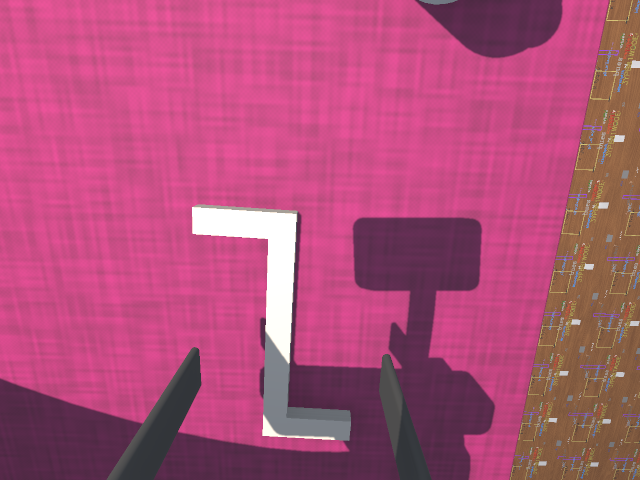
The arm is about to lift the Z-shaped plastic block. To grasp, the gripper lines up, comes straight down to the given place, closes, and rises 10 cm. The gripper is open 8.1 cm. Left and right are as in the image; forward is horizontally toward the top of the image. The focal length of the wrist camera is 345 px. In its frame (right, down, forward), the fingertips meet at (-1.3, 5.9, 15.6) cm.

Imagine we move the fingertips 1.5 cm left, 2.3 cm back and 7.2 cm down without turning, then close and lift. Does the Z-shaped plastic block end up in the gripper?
Yes.
